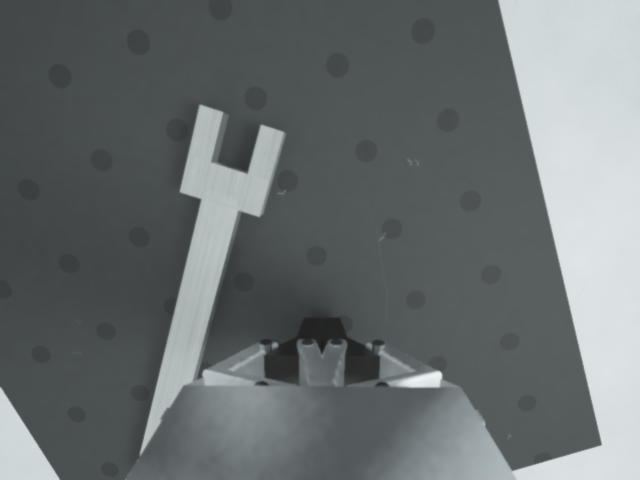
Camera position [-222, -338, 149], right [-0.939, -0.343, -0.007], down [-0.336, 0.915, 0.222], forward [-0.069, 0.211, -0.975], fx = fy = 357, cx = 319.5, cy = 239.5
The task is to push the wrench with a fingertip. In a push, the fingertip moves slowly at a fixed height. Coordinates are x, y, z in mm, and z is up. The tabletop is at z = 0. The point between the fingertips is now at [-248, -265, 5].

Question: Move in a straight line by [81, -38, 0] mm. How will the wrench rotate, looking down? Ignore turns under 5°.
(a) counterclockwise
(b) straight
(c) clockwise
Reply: a
